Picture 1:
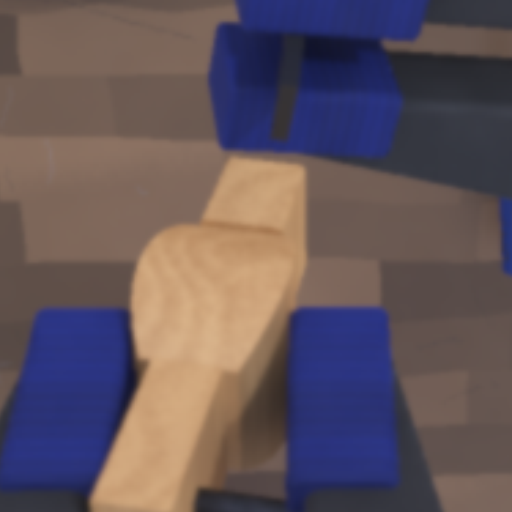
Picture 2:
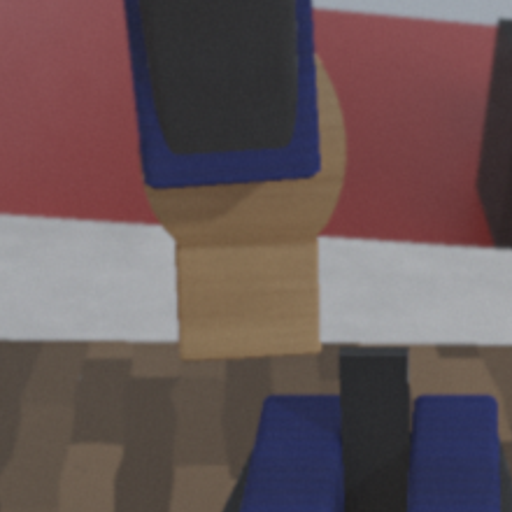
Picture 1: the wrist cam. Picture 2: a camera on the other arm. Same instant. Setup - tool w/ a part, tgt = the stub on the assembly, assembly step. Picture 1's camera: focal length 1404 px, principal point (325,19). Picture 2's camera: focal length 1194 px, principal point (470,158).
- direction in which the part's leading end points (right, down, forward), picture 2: [0.00, 0.98, 0.19]
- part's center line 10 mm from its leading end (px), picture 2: (247,237)
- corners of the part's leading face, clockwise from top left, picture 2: (183,335), (316,327), (321,355), (178,363)
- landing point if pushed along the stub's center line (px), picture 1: (268,206)
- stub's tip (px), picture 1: (284,113)
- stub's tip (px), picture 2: (374,351)
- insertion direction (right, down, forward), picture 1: [0.04, -0.51, 0.86]
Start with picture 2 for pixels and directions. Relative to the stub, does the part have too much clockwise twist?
No.
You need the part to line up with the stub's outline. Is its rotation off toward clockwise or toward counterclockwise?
It's off toward counterclockwise.
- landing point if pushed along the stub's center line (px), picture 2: (251,353)
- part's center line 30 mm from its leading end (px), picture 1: (182,437)
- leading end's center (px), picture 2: (250,344)
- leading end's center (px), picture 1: (268,211)
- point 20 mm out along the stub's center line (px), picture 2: (367,141)
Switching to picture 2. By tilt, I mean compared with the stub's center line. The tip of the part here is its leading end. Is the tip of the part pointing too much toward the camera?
Yes
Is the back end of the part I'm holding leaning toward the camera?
No.
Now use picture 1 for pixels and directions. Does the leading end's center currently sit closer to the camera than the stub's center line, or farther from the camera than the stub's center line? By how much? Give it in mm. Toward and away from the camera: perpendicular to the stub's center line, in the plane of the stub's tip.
farther, 11.1 mm
